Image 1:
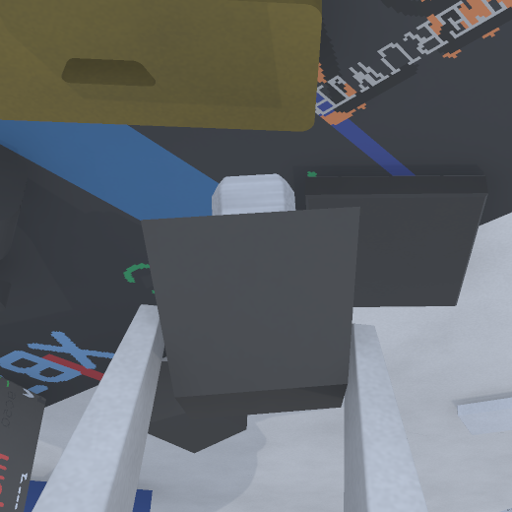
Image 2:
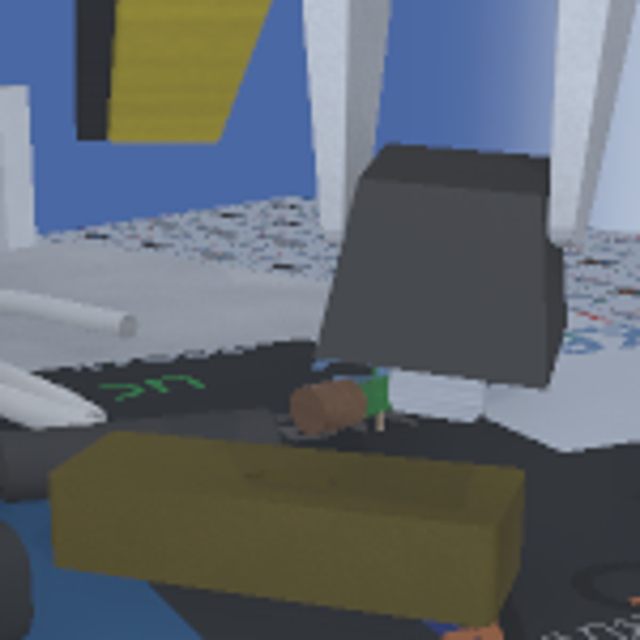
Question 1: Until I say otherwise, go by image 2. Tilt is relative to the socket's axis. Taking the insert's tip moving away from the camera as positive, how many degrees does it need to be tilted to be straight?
-11.0°
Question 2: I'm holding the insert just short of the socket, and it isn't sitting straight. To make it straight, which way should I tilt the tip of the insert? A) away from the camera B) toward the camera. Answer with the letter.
B
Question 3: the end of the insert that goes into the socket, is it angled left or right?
left
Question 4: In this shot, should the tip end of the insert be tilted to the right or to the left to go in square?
It should be tilted to the right.
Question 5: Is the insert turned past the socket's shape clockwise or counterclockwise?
counterclockwise
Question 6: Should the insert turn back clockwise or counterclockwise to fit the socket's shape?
clockwise
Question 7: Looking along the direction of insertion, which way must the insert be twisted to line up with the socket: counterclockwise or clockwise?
clockwise
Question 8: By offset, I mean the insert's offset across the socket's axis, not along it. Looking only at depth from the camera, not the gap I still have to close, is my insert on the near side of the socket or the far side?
It's on the near side.
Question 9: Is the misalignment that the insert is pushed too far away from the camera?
No
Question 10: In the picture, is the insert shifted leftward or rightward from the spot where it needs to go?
It's shifted rightward.
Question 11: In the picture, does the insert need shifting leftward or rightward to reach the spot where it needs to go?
It needs shifting leftward.
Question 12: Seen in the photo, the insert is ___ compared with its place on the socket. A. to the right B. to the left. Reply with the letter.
A
